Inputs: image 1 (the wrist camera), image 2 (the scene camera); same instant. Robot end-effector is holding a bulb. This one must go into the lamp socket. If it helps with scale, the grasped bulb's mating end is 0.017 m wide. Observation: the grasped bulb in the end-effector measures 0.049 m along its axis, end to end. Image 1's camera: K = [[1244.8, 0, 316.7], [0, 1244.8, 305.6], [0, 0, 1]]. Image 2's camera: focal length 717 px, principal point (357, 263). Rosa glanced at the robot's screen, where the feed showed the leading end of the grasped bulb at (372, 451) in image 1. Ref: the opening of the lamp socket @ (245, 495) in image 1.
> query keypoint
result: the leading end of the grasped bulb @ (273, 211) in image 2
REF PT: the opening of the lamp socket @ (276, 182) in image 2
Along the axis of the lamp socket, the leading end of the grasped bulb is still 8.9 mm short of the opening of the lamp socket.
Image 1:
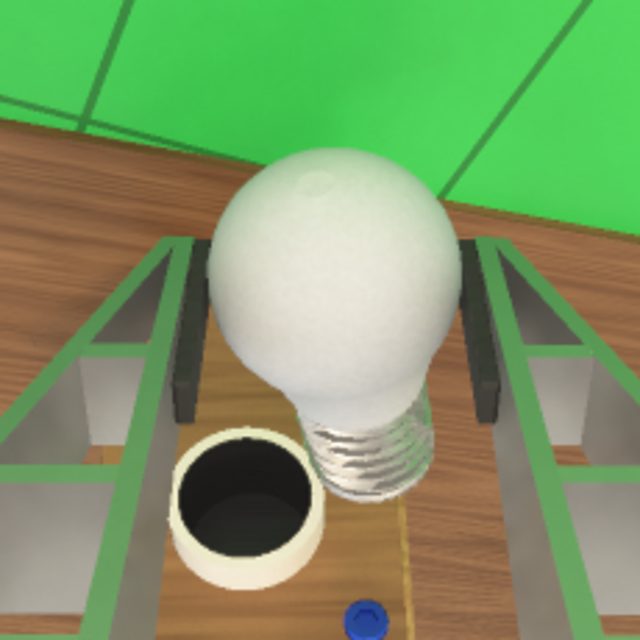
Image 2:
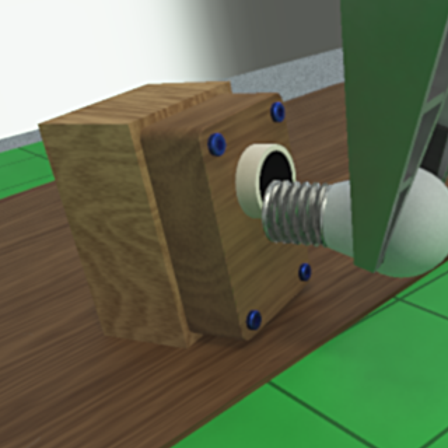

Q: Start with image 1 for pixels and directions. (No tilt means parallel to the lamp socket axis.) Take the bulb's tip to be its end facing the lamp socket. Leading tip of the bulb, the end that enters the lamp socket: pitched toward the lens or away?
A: Toward the lens
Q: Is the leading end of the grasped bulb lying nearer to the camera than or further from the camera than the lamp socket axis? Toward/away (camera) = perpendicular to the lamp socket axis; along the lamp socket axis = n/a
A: further
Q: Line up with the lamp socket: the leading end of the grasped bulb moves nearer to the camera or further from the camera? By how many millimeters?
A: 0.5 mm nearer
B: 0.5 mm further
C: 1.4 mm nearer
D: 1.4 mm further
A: C
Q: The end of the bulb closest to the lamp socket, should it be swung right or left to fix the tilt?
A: It should be swung left.
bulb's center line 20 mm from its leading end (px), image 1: (352, 358)
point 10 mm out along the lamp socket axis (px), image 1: (241, 460)
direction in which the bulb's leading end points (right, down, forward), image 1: [0.15, 0.65, 0.75]
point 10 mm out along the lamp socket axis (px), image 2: (306, 183)
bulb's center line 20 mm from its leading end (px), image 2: (345, 217)
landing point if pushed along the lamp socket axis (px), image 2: (245, 209)
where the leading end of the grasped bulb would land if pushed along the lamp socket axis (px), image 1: (370, 483)
